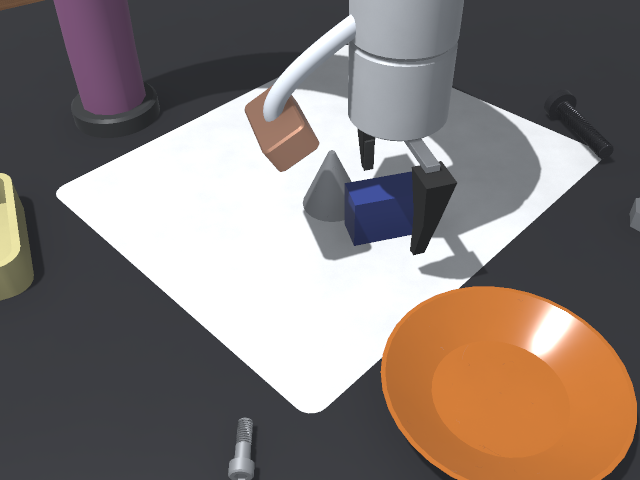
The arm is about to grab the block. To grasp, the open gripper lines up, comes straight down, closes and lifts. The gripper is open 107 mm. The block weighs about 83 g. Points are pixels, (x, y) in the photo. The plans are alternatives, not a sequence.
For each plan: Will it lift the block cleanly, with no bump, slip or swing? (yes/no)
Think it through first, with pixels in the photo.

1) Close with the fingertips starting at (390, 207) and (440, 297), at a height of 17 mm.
Way in: a finger hits the block at (386, 182).
Answer: no

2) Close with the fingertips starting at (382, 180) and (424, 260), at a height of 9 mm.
Way in: clear.
The fingers overlap it by 36 mm from their tips.
Width at the pads: 29 mm
Once gripped, the pads press on it head-on.
Weight: about 83 g
Center of mass: (388, 207), 13 mm horizontally from the middle of where it's gripped
The pads can hold that.
Answer: yes
